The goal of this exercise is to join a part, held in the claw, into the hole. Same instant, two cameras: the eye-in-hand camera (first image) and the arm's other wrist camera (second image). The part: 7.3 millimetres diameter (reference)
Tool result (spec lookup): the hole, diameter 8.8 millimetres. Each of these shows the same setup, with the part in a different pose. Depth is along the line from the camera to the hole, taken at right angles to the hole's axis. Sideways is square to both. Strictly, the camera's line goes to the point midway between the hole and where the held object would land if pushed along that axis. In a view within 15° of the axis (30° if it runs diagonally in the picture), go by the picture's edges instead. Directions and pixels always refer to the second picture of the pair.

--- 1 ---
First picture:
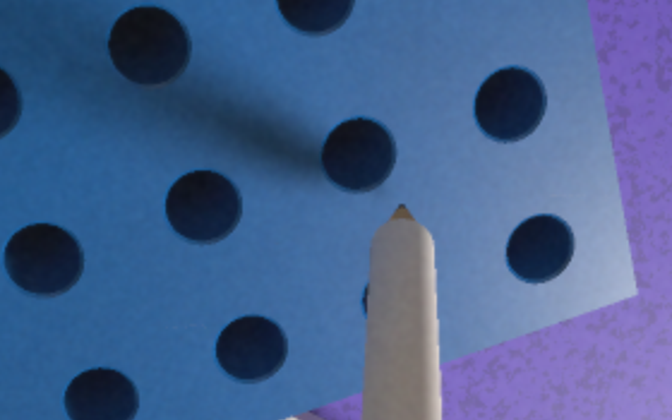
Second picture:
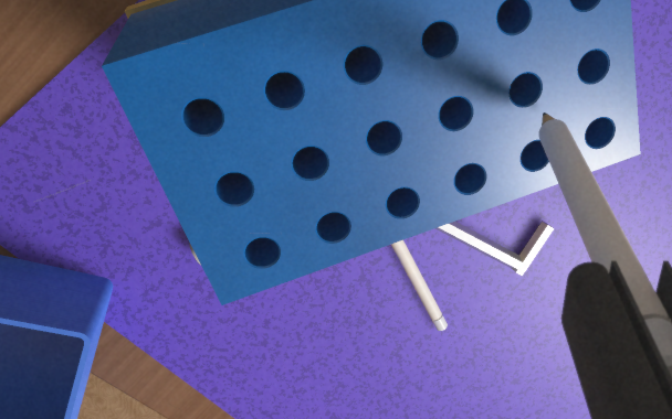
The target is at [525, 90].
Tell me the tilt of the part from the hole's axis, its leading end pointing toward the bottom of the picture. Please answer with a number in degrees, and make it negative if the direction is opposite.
-11.5

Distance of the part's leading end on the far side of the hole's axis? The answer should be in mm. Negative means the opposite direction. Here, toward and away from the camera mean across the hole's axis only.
7.5

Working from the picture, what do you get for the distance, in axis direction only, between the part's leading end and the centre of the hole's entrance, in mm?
2.3 mm

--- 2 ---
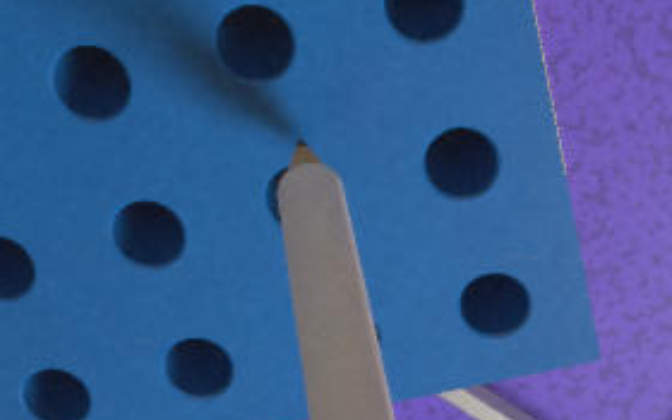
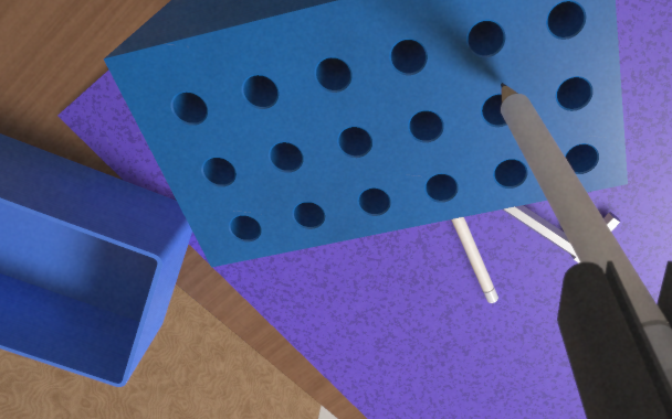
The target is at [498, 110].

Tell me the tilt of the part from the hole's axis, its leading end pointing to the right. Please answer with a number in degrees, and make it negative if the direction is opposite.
-6.1

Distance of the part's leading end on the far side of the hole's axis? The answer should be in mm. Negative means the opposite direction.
-6.9

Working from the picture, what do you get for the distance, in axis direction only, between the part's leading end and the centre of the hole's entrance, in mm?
0.2 mm

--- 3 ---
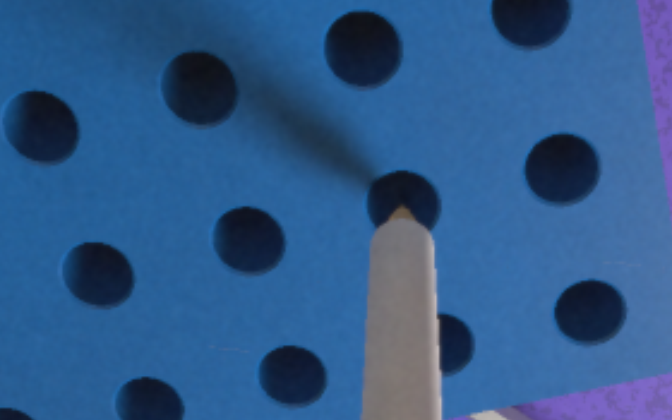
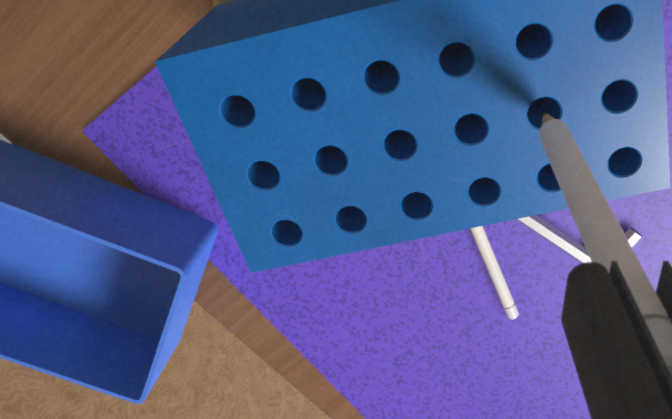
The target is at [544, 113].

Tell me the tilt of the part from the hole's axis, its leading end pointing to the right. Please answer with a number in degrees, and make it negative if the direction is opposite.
0.0

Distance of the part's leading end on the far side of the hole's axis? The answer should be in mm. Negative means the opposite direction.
0.0

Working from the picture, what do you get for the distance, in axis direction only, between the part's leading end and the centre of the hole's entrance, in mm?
0.1 mm

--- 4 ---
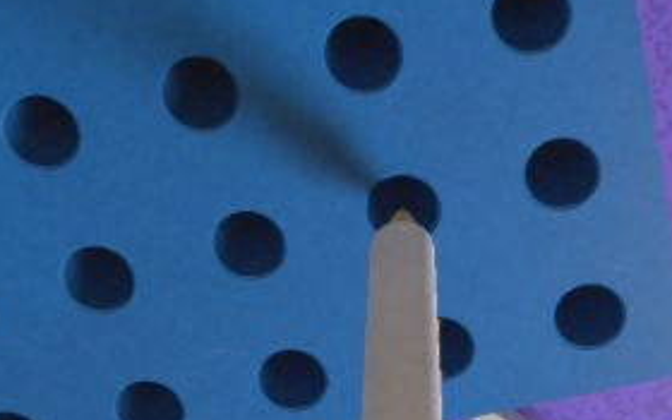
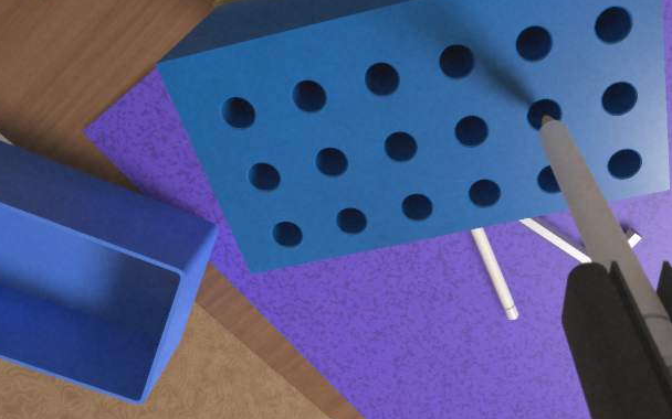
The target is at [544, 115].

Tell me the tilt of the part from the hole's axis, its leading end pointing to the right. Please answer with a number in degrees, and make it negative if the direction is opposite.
-0.1

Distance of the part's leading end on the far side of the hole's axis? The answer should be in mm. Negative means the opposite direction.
-0.2

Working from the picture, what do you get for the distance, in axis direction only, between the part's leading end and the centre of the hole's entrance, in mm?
0.2 mm

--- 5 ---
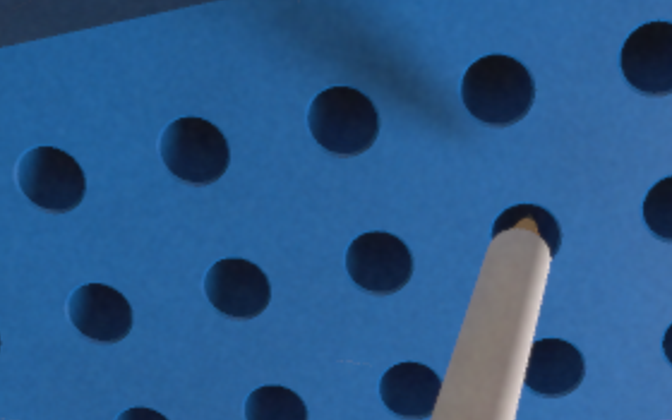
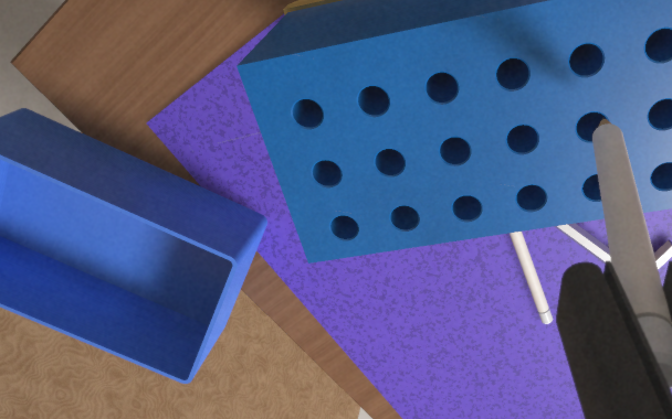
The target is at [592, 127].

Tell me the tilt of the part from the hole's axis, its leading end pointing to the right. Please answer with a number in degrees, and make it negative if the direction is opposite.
5.4

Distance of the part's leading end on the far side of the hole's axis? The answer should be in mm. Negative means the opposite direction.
-5.7

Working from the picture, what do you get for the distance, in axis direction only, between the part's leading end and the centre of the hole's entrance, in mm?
9.9 mm

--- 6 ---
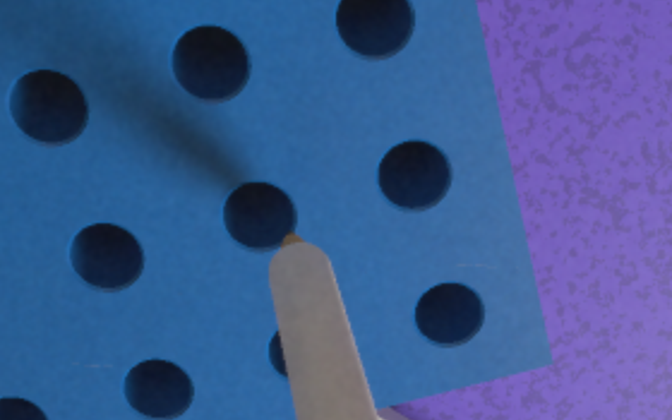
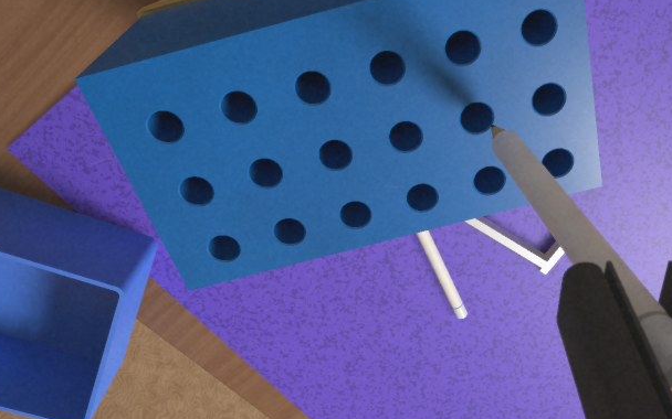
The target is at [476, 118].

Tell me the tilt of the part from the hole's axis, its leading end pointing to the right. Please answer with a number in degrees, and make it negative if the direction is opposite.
-4.6

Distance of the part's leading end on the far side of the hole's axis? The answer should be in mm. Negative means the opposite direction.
2.8

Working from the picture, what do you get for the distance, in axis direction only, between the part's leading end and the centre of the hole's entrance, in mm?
2.5 mm
